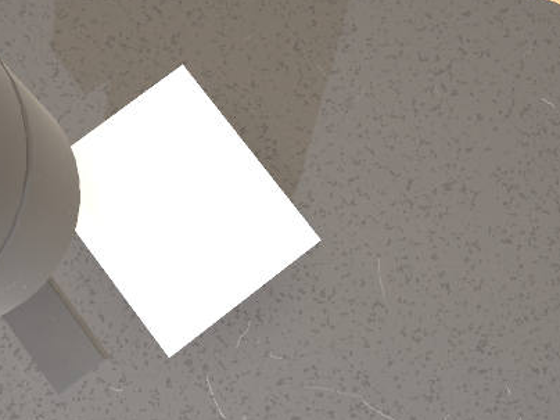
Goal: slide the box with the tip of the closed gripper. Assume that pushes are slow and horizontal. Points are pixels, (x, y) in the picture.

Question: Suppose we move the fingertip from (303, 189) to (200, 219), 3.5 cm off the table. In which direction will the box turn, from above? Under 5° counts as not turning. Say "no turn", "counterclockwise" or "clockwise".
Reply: no turn
